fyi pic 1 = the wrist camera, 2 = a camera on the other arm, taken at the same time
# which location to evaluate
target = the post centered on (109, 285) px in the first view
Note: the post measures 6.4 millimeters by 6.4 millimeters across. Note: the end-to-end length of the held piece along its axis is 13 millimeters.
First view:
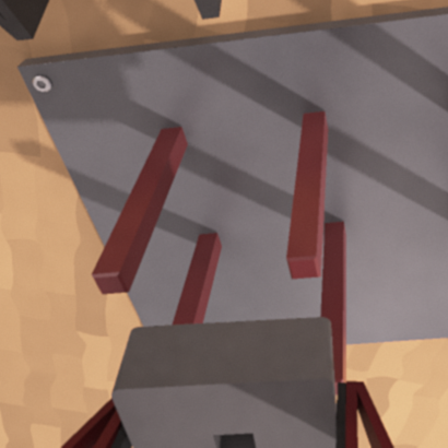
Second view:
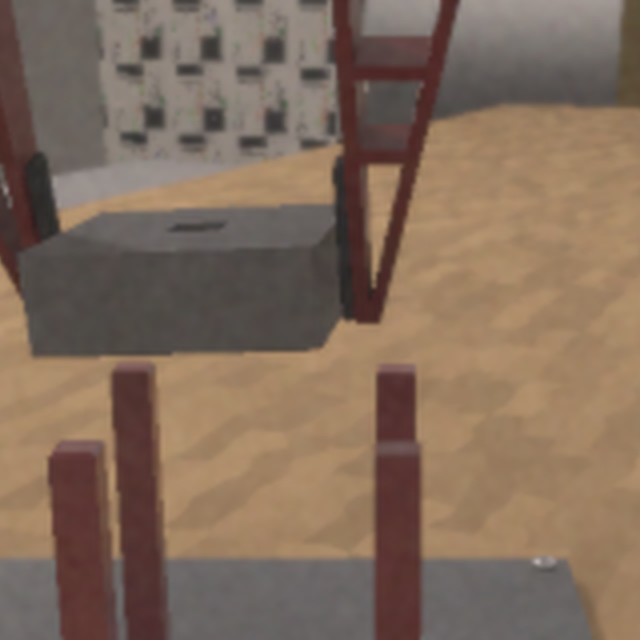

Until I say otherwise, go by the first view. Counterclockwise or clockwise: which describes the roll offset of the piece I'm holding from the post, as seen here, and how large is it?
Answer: Clockwise, 6°.

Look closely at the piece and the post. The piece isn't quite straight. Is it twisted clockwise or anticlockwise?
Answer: clockwise

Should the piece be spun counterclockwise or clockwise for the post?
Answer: Counterclockwise

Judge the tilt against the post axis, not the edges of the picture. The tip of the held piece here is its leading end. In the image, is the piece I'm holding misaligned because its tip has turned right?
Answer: No

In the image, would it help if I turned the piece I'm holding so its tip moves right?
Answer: Yes

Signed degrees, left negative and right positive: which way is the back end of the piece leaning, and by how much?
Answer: +3°

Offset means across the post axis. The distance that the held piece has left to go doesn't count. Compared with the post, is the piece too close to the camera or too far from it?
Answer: Too far

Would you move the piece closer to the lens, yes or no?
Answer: Yes

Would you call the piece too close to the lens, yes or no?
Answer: No

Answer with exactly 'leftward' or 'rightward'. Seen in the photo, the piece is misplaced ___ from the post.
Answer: rightward
